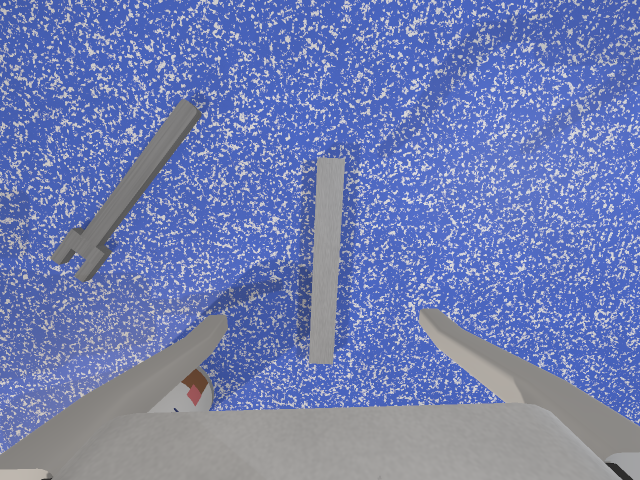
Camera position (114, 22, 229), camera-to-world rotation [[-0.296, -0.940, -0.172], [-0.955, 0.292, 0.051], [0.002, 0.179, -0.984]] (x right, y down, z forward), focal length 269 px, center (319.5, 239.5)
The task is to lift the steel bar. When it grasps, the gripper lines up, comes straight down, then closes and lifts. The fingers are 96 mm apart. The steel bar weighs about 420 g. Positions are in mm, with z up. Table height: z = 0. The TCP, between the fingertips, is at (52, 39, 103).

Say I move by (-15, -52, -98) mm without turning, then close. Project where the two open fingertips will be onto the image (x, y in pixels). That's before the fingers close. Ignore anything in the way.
(328, 266) and (440, 263)

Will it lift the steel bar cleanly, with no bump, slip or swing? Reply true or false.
false

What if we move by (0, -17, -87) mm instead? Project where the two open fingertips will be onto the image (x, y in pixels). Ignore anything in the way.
(282, 265) and (399, 262)

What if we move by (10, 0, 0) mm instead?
(220, 305) and (414, 299)
